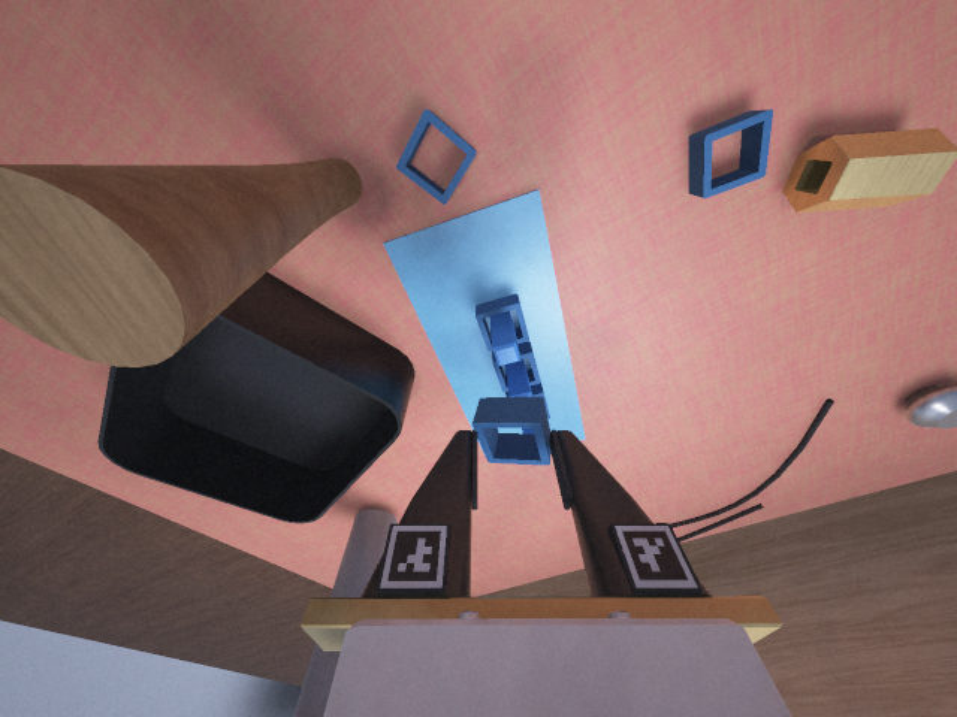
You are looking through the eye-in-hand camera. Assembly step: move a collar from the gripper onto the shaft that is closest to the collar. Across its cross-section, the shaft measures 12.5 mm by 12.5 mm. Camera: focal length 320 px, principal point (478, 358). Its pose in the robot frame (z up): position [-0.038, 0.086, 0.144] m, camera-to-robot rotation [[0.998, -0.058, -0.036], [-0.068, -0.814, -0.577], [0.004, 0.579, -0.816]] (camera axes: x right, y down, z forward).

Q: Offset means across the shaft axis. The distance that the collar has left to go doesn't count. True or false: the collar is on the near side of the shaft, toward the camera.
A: False
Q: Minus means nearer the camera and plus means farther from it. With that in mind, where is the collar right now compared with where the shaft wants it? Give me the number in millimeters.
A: +4.5 mm
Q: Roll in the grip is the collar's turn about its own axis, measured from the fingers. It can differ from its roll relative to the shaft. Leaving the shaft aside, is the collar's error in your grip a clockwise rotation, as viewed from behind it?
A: No
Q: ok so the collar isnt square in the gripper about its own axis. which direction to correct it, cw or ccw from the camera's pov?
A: cw
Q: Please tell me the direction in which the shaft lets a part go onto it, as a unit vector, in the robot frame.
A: [0.00, 0.00, -1.00]
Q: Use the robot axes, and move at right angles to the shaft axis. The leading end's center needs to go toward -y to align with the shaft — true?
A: No
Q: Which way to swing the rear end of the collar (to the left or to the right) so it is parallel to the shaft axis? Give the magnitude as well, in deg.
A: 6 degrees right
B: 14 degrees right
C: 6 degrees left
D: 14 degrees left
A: B
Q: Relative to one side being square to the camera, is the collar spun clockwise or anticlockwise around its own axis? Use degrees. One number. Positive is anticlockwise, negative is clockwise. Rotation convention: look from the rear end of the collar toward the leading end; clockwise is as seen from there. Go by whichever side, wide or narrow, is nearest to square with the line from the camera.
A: 18
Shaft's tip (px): (506, 356)
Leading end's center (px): (516, 418)
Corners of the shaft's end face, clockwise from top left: (495, 351), (513, 346), (517, 360), (500, 365)
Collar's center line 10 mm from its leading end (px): (513, 437)
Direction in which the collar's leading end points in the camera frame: [0.22, -0.63, 0.74]
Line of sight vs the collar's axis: 50 degrees
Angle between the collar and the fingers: 14 degrees
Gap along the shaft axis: 4.10 cm
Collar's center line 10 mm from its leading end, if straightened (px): (518, 436)
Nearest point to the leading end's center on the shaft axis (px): (514, 411)
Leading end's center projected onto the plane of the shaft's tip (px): (508, 362)
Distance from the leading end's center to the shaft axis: 0.45 cm
